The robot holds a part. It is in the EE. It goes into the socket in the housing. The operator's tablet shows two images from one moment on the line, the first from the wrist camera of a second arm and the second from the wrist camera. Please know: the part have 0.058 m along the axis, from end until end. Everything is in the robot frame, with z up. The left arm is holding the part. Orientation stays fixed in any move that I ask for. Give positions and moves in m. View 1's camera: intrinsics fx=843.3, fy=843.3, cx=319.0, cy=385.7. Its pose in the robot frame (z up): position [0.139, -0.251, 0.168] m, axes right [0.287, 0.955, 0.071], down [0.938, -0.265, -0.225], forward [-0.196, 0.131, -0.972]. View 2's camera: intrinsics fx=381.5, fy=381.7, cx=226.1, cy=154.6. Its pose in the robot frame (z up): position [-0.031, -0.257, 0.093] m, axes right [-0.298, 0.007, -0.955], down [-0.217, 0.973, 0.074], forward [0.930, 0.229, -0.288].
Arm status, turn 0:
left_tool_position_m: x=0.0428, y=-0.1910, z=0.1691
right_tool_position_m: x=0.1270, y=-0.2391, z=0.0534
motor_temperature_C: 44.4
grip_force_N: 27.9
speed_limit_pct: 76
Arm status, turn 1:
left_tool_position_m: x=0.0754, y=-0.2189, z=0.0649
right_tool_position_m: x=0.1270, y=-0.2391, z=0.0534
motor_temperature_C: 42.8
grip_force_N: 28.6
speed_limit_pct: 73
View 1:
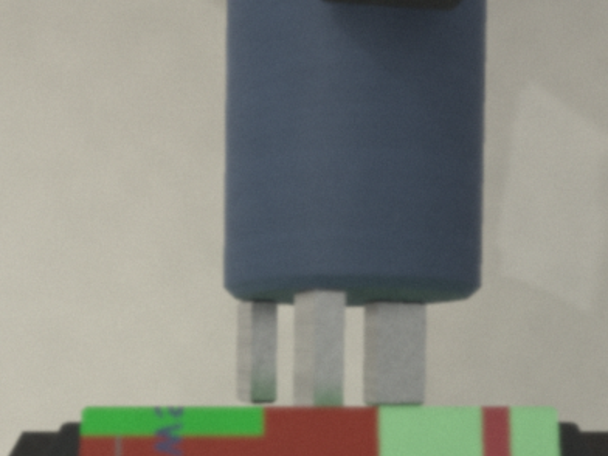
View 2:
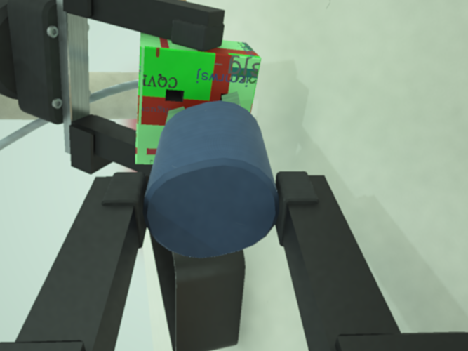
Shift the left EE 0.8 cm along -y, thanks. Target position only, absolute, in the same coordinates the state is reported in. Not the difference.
x=0.0754, y=-0.2269, z=0.0649
